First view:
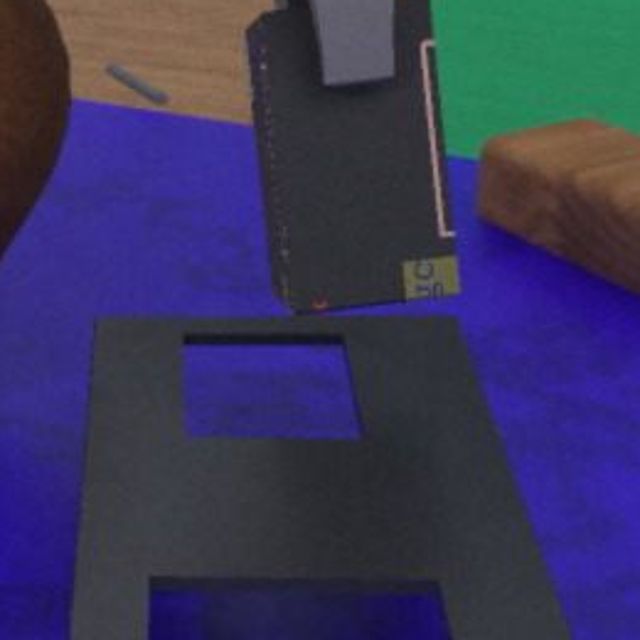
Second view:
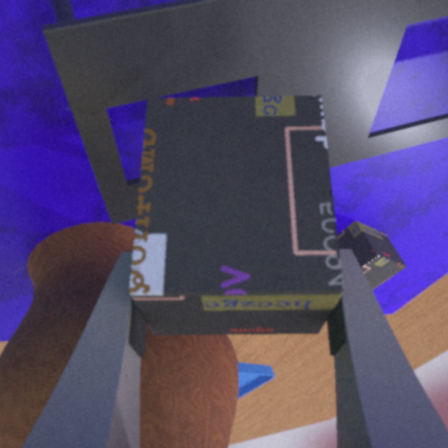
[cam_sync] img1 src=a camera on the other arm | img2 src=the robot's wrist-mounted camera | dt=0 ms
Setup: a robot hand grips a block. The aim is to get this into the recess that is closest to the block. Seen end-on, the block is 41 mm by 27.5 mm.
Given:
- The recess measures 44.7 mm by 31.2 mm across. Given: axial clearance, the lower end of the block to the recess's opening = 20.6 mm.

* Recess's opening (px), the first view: (268, 382)
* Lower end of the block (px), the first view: (360, 296)
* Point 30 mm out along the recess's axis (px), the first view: (272, 232)
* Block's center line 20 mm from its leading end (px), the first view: (348, 184)
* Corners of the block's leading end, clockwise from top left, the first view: (276, 297), (416, 280), (456, 296), (297, 315)
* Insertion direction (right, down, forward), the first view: [0.05, 0.90, 0.42]
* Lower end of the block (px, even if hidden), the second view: (234, 135)
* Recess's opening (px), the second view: (188, 134)
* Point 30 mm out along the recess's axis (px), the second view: (218, 205)
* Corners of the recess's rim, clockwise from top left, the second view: (106, 108), (258, 75), (253, 155), (127, 186)
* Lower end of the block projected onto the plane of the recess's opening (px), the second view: (210, 87)
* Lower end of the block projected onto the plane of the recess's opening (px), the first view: (355, 400)
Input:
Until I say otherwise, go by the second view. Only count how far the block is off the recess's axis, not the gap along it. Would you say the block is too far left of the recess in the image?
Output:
No
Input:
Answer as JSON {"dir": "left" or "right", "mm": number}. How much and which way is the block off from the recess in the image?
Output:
{"dir": "right", "mm": 11.8}
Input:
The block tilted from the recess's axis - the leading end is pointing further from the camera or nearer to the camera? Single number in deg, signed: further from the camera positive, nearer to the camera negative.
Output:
-1.1
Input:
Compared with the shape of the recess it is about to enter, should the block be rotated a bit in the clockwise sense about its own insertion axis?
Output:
Yes
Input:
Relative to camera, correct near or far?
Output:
Far
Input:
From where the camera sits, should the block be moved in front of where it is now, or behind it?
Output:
behind
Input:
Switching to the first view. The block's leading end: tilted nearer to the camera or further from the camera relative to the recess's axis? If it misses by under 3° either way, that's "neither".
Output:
Nearer
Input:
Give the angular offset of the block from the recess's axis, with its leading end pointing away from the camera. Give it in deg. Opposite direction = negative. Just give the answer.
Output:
-18.1
